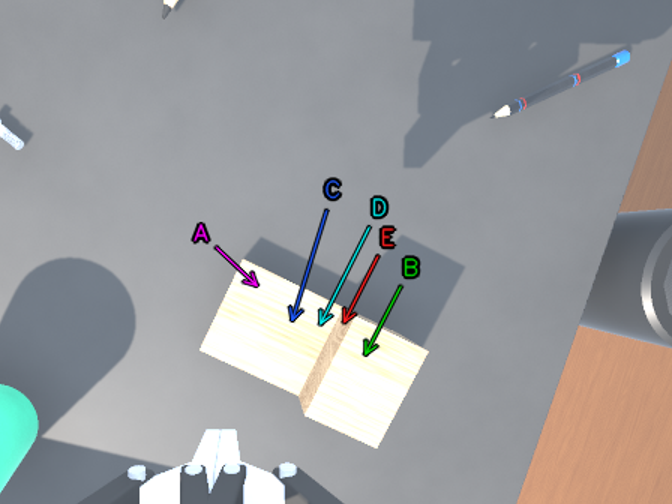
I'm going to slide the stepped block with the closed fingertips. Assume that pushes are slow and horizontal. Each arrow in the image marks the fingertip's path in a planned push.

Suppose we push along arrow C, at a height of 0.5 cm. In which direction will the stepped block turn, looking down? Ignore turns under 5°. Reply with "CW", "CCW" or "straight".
CCW
